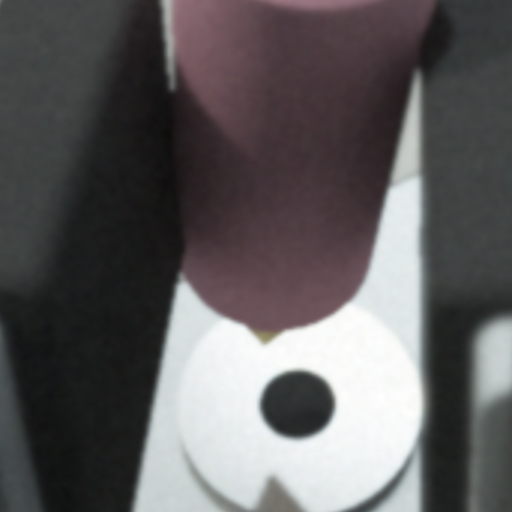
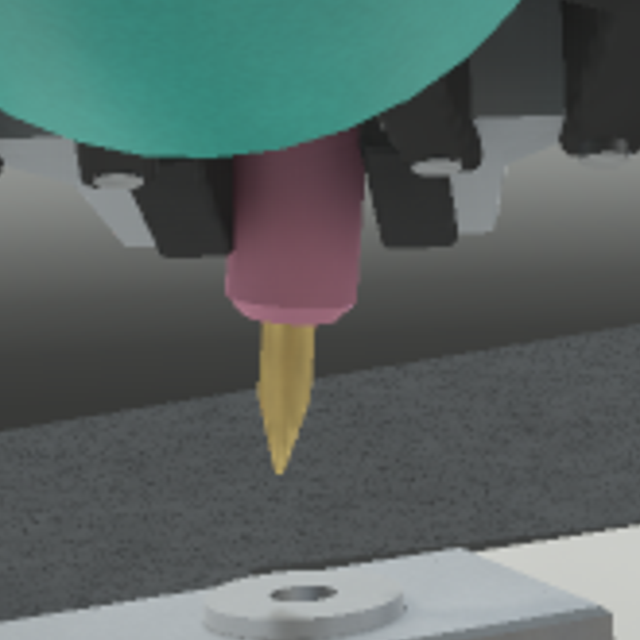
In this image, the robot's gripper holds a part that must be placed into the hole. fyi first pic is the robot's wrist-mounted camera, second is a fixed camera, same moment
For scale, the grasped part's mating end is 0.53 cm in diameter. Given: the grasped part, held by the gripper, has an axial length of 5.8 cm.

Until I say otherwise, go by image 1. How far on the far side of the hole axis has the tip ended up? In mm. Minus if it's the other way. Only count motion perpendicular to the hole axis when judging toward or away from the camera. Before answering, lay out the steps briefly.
Image 1: tip at [264, 343], hole at [297, 403]
Image 2: tip at [279, 473], hole at [303, 593]
Let g be the gap along the axis, d the offset away from image 1's camera, and s the offset to the right in image 1
s ≈ -1.6 mm
In image 1 it looks 5.2 mm out along the axis: 0.35 g + 0.94 d + 0.02 s = 5.2
In image 2 it looks 12.4 mm out along the axis: 0.97 g + 0.24 d + 0.03 s = 12.4
Solving: g = 12.6 mm, d = 0.9 mm
=> 0.9

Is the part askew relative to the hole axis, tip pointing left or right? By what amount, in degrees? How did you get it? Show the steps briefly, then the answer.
Tip at [264, 343]
30 mm back along its center line: [283, 158]
If it were straight, that would be at [222, 153]
The difference has a component of 58.7 px right
At about 16.58 px/mm, that's 58.7 / 16.58 = 3.5 mm
Its tail end leans asin(3.5 / 30) = 7° that way, so its tip points left
=> left, 7°

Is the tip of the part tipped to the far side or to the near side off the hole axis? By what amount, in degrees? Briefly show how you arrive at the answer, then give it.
If it were straight, the part would be seen about 23° from end-on
It's seen about 22° from end-on
Its tail end leans 23 - 22 = 1° to the near side, so its tip points to the far side
=> far side, 1°
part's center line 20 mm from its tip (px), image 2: [291, 280]
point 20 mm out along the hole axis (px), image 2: [292, 403]
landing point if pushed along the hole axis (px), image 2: [286, 593]
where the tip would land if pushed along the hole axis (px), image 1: [277, 399]

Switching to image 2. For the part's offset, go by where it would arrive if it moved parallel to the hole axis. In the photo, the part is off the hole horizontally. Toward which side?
The left side

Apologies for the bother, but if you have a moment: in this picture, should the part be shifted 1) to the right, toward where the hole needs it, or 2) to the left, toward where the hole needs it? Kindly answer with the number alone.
1
